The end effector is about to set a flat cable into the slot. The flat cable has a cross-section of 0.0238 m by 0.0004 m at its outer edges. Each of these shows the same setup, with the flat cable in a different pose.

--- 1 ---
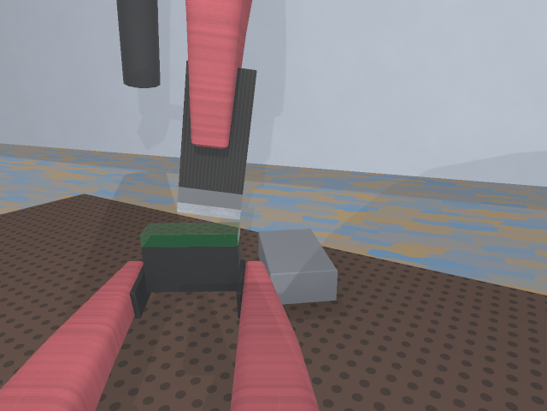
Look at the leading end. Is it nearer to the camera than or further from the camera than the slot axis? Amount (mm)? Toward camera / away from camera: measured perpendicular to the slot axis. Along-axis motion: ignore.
2.2 mm further
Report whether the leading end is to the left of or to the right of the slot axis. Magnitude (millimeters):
6.5 mm right
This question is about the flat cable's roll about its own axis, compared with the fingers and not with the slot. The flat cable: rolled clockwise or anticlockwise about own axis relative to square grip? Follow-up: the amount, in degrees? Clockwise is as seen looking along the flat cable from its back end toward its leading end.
0 degrees
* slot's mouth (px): (191, 227)
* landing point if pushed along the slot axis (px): (209, 224)

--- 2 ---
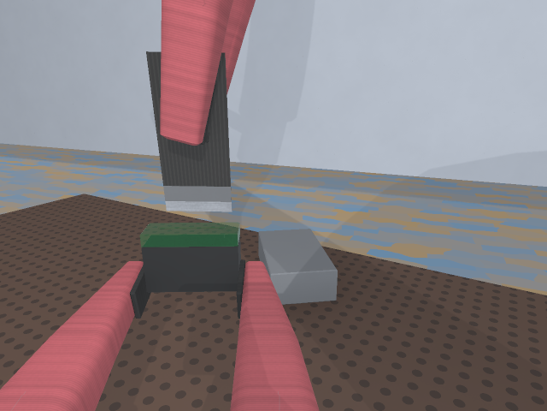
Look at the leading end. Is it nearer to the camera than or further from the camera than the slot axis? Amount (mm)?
1.6 mm nearer
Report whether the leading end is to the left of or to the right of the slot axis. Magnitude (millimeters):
3.2 mm right
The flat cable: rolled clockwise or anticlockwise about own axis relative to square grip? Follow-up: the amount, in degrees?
6 degrees anticlockwise
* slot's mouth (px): (191, 227)
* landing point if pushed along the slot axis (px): (200, 228)
